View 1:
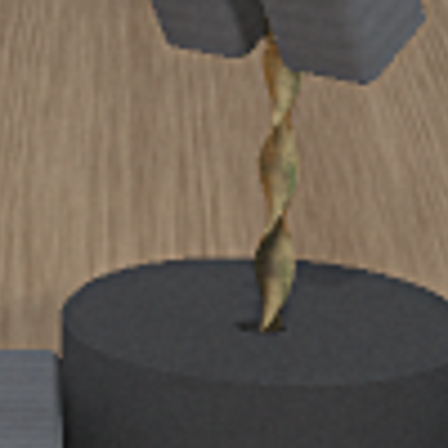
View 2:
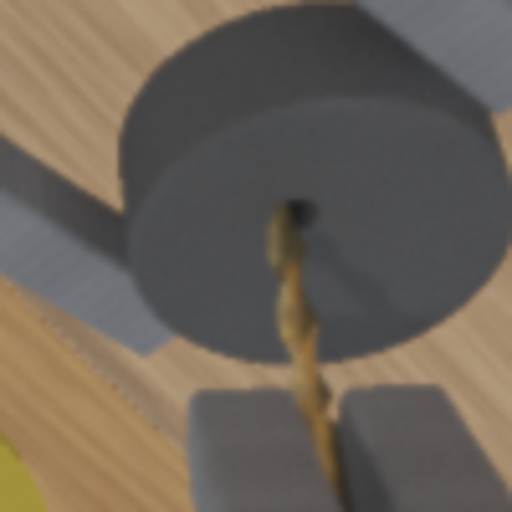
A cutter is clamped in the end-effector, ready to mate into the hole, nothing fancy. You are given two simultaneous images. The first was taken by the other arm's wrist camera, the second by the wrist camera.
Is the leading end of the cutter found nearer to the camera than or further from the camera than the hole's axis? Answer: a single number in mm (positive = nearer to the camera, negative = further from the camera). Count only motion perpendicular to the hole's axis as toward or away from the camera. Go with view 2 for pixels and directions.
1

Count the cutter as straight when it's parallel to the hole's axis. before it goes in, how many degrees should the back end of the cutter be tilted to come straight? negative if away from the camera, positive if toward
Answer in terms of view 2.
-3°

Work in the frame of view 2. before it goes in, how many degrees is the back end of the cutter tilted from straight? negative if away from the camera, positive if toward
+3°
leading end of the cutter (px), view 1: (270, 327)
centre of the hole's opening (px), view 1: (260, 325)
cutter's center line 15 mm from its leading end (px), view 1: (278, 179)
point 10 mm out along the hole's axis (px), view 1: (265, 226)
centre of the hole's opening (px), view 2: (295, 215)
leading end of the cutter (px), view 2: (282, 215)
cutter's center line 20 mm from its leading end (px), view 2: (305, 358)
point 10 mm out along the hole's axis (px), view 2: (311, 287)
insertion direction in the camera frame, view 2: [-0.06, -0.71, 0.70]
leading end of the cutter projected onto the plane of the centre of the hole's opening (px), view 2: (281, 213)
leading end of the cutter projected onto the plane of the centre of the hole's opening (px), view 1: (270, 329)
